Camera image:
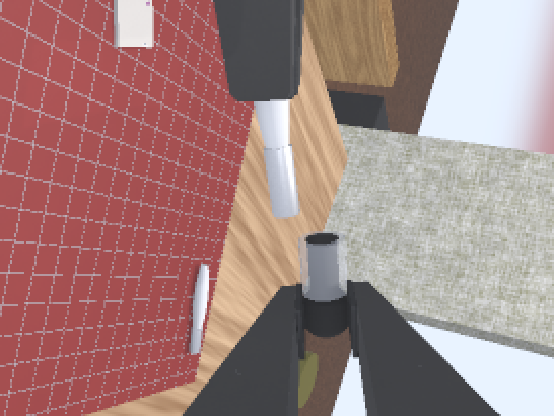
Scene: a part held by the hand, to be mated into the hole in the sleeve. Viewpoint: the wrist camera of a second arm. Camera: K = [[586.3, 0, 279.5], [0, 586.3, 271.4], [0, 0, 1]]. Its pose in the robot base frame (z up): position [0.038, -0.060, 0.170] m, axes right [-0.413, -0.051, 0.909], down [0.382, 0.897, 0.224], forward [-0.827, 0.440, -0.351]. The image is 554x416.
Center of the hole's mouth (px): (321, 238)
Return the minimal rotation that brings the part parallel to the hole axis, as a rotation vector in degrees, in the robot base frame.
[-3, 0, -1]
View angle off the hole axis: 70.4 deg
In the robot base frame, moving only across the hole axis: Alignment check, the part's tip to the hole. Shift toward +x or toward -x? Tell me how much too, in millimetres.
-x, 4 mm
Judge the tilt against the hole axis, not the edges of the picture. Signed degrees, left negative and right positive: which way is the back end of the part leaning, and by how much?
-2.8°
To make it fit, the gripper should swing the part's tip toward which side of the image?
Left
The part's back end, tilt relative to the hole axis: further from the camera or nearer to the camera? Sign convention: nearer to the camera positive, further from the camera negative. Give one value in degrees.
-0.6
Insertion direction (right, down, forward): [0.08, 0.92, 0.38]
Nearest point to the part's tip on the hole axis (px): (320, 211)
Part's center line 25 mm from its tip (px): (272, 107)
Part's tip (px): (286, 214)
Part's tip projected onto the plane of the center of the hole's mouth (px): (288, 241)
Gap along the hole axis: 7 mm
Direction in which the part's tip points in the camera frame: [0.13, 0.92, 0.37]
